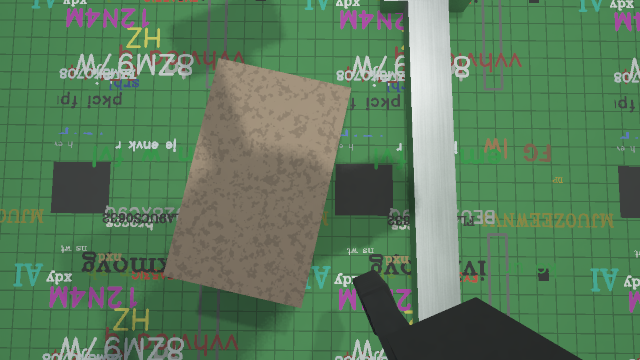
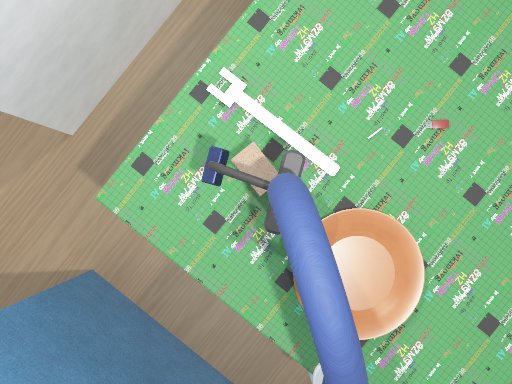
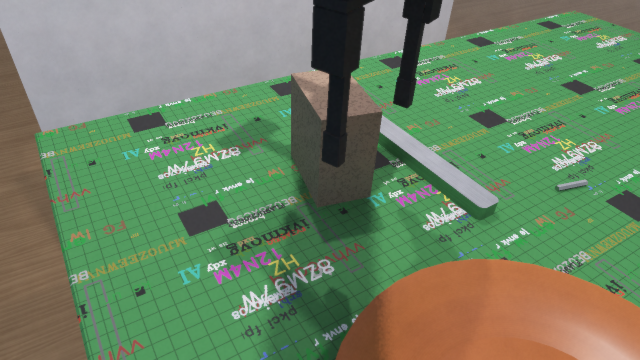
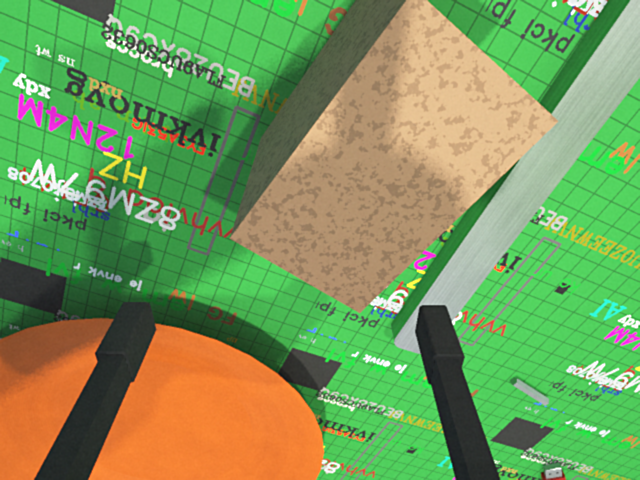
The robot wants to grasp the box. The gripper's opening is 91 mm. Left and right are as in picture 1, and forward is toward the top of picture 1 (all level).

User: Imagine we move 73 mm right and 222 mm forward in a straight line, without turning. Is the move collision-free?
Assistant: No
